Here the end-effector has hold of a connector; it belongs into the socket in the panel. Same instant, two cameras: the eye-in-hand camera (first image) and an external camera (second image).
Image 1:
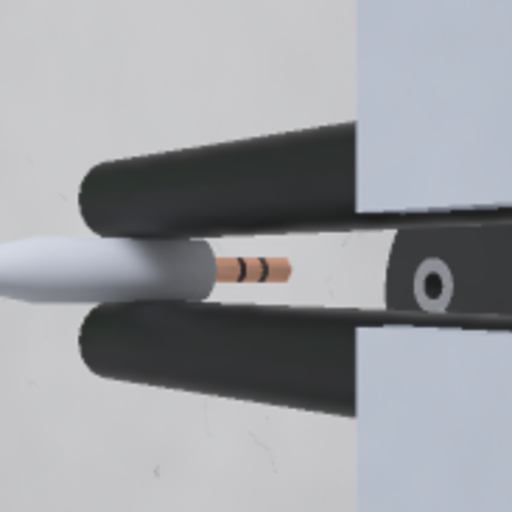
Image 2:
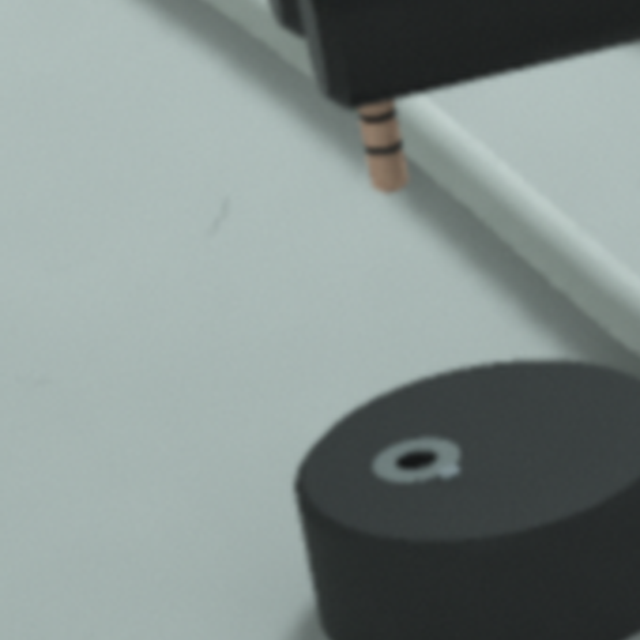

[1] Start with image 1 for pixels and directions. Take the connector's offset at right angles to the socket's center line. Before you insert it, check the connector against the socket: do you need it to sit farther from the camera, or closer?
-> Farther
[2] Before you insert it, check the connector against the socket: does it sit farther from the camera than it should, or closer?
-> Closer
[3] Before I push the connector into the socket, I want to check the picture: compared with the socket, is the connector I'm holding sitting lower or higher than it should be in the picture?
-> higher
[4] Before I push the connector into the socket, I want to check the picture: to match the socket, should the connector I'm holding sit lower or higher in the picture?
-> lower
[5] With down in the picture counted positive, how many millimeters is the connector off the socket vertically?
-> -2 mm
